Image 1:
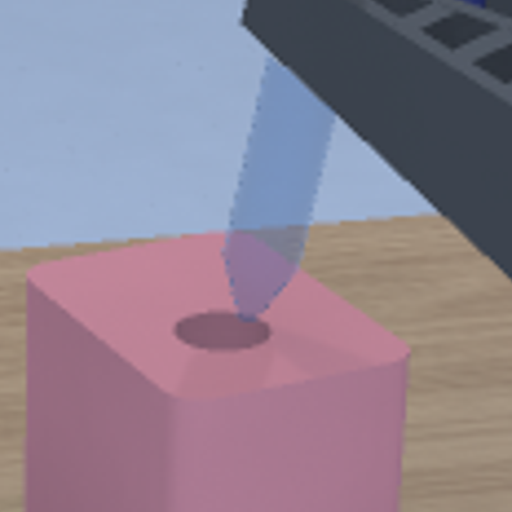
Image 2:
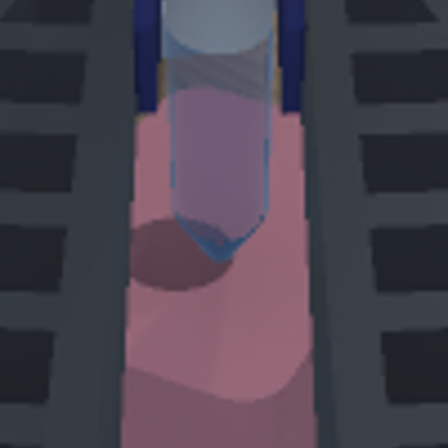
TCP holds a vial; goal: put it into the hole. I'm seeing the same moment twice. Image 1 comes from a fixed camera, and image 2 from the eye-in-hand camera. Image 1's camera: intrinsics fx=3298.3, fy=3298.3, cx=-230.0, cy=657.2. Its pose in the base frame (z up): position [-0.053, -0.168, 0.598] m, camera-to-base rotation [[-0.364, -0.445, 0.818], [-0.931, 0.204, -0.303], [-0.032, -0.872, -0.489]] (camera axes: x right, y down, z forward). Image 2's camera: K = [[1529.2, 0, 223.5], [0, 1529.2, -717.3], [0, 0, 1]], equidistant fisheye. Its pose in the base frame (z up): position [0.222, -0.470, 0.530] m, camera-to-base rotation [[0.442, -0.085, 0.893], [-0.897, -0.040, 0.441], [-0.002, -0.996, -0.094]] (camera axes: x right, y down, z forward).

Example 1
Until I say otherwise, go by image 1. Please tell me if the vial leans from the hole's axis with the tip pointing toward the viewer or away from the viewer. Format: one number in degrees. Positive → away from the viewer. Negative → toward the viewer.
6.5
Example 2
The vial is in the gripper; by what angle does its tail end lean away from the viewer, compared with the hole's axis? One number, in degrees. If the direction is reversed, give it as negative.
-6.5
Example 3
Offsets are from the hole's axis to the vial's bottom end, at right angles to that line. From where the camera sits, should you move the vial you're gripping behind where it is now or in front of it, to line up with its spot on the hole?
In front
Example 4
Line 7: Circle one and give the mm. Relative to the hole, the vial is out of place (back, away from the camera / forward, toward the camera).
Back, away from the camera, 4.4 mm
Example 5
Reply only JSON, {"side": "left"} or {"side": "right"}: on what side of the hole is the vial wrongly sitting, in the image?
{"side": "right"}
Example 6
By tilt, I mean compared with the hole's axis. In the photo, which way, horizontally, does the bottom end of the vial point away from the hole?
Left
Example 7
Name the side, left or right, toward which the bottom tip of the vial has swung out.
left
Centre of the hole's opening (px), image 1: x=222, y=331
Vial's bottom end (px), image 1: x=247, y=317
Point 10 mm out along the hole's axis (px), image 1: x=224, y=270
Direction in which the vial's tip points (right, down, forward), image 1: [-0.12, 0.79, 0.60]
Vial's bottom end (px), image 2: x=220, y=253
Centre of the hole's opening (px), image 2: x=175, y=253
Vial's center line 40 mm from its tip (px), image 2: x=219, y=45
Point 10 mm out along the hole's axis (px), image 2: x=174, y=196
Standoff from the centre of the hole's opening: 0.4 mm
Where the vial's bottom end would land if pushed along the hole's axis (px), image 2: x=220, y=256
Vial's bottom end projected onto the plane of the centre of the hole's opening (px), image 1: x=246, y=320
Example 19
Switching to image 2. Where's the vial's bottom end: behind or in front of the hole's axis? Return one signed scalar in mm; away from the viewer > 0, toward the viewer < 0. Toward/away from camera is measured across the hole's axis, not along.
-0.7
